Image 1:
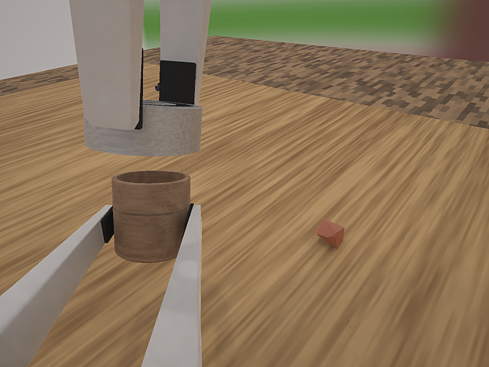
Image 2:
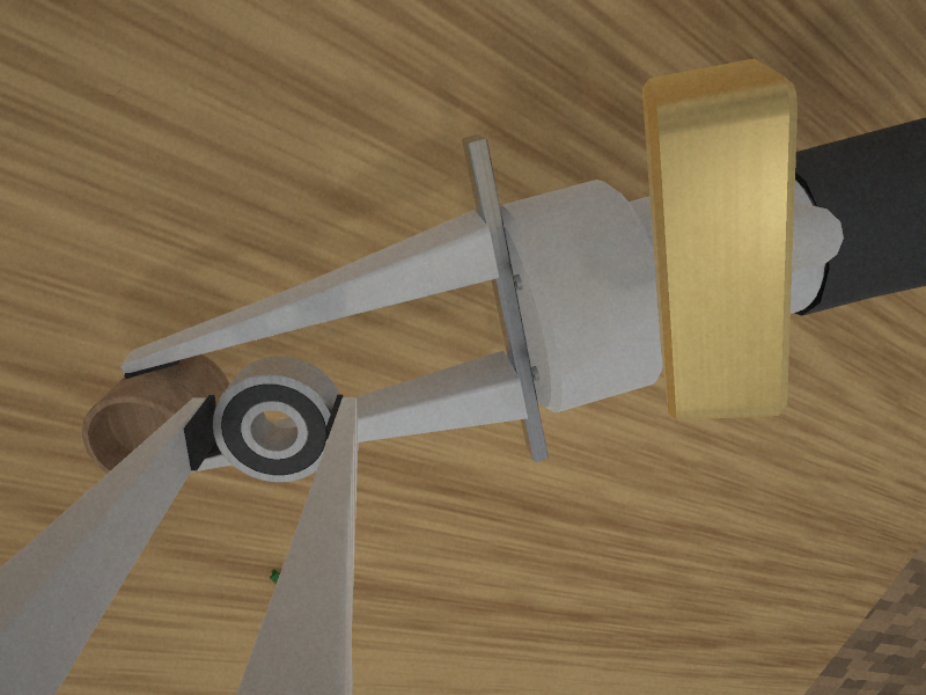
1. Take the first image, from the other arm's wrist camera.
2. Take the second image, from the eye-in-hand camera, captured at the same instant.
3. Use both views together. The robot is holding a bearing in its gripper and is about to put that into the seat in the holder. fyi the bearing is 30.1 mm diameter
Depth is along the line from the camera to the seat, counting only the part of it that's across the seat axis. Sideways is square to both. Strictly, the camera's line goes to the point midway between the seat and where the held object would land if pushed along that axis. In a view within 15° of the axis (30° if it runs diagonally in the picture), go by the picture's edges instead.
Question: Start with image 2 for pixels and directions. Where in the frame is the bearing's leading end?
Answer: [285, 408]

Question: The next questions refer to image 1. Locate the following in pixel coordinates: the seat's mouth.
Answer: [152, 176]

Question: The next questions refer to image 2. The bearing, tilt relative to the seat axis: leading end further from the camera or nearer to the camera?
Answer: Further

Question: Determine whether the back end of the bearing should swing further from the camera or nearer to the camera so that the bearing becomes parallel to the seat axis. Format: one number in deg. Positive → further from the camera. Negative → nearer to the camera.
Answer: 4.6

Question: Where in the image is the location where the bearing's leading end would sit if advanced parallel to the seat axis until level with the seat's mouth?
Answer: [303, 372]

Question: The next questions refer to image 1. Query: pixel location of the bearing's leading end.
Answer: [145, 145]

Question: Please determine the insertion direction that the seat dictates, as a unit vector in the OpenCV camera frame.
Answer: [-0.03, 0.98, 0.20]

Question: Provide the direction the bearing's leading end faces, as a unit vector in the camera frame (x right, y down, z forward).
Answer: [-0.09, 0.96, 0.26]

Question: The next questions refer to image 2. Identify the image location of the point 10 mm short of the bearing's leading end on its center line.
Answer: [275, 427]

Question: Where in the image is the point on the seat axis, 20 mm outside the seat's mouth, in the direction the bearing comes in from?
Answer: [104, 485]

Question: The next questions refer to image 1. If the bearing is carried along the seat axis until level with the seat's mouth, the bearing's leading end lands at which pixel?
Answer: [146, 215]

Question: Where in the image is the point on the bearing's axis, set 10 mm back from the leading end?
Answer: [145, 108]

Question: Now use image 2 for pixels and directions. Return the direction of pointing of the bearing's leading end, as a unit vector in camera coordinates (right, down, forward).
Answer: [-0.03, -0.38, 0.93]

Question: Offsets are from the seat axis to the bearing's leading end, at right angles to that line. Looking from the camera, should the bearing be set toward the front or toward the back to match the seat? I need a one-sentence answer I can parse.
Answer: It should be set toward the back.

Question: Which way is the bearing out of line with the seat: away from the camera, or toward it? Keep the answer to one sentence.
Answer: It is out of line toward the camera.

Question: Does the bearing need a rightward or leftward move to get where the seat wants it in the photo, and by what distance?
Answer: Leftward, 27.5 mm

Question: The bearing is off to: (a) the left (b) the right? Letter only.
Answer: b

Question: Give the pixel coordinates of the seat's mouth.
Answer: [138, 444]

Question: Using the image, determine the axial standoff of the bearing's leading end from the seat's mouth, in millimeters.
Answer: 19.9 mm

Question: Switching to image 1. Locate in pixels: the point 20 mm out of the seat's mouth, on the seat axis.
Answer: [151, 132]

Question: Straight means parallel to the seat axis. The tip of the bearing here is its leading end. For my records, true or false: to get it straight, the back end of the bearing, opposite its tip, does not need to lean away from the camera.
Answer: False

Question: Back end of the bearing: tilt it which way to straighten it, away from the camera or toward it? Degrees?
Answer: Away from the camera, 4.0°
